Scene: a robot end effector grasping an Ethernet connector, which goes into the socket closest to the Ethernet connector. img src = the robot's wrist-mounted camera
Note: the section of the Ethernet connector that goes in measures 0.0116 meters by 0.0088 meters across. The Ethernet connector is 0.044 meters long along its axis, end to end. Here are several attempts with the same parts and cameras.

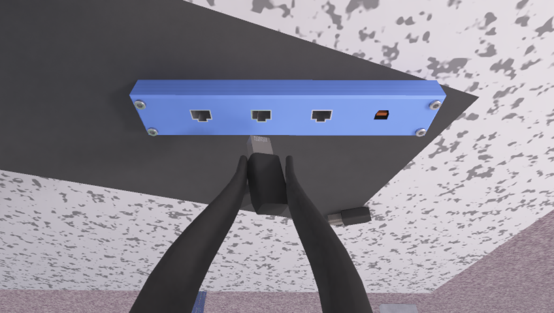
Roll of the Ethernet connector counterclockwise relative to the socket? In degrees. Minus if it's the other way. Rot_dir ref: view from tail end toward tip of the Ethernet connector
-24
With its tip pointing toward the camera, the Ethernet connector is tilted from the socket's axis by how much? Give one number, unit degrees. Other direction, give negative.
2
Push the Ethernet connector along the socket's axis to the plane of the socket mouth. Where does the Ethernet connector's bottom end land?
(260, 108)
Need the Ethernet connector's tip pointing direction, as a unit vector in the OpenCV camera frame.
[-0.19, -0.77, 0.60]

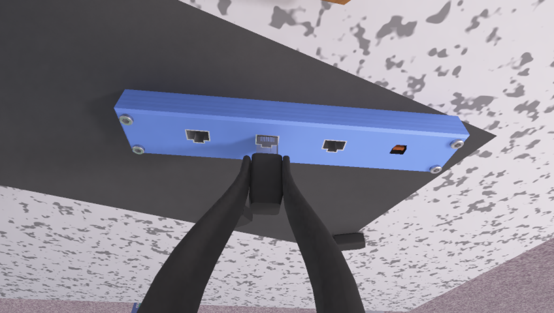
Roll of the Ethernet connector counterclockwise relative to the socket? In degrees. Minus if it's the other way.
0
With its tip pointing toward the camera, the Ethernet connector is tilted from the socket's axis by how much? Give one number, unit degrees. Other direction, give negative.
0
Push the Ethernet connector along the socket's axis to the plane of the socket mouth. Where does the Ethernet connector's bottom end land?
(267, 140)
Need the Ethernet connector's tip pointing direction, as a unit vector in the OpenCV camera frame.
[0.00, -0.76, 0.65]

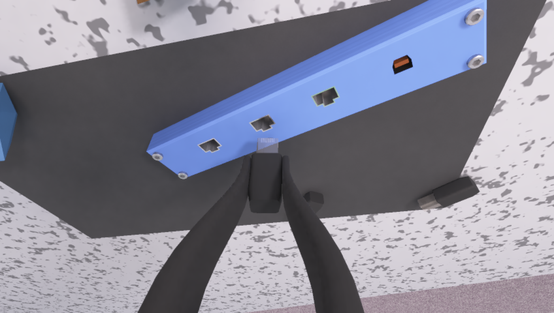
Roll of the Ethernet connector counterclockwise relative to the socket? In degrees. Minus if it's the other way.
-29
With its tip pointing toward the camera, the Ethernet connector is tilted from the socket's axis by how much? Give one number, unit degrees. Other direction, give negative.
-4
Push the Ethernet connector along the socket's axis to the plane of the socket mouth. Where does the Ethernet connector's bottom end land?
(268, 130)
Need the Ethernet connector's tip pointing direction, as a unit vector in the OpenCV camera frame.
[0.01, -0.71, 0.71]

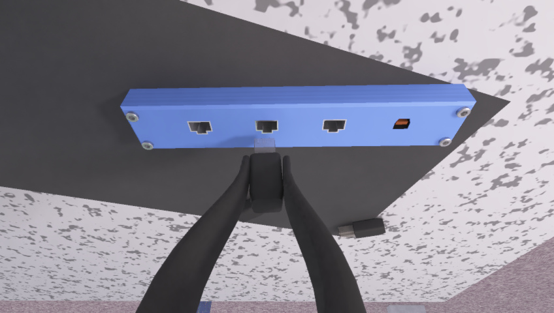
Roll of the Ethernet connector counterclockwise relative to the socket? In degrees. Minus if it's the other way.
-1
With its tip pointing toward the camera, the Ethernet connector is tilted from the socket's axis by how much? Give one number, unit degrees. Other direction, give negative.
-5
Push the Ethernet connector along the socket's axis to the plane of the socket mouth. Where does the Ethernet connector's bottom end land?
(265, 131)
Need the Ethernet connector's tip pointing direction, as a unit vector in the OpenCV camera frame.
[-0.06, -0.70, 0.71]

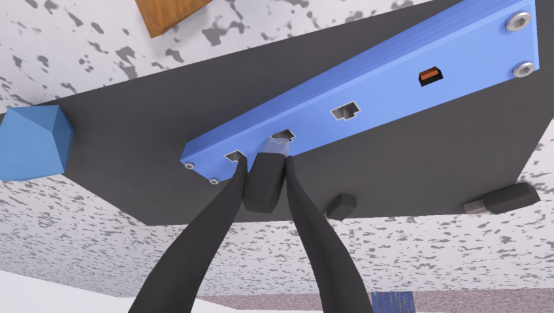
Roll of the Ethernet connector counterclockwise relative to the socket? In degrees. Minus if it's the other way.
-27
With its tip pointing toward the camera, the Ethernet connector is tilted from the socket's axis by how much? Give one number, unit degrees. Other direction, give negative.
-7
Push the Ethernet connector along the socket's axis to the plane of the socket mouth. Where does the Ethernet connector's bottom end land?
(279, 137)
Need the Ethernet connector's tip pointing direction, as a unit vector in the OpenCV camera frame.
[0.24, -0.70, 0.67]

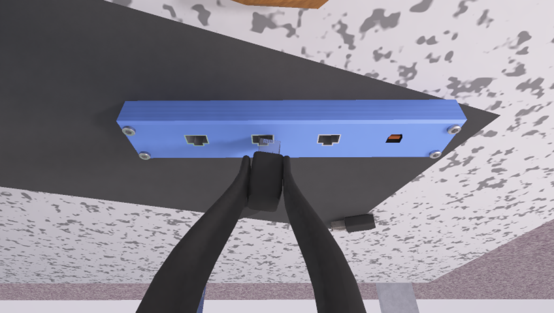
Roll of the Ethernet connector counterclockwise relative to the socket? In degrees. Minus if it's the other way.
-8
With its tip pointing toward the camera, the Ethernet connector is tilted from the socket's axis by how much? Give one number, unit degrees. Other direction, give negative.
-13
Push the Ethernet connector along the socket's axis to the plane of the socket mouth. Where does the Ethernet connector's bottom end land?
(269, 137)
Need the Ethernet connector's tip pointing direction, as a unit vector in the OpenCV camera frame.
[0.05, -0.65, 0.76]

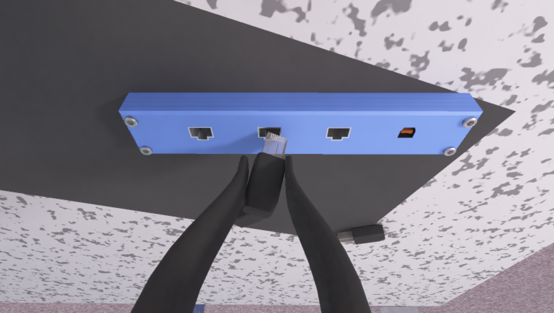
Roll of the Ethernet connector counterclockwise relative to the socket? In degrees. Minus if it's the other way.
-18
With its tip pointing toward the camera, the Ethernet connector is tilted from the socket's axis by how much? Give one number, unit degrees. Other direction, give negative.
11
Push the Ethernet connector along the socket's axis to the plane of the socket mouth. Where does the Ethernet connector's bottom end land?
(276, 133)
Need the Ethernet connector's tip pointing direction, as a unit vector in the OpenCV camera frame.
[0.21, -0.84, 0.49]

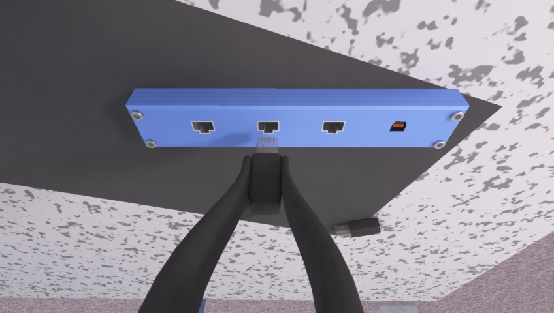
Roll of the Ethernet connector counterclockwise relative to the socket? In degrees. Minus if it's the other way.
0
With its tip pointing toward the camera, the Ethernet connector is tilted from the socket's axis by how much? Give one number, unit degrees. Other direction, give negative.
0
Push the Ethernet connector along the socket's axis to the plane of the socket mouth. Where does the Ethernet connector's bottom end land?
(268, 126)
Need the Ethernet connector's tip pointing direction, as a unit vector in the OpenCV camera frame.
[0.01, -0.76, 0.66]
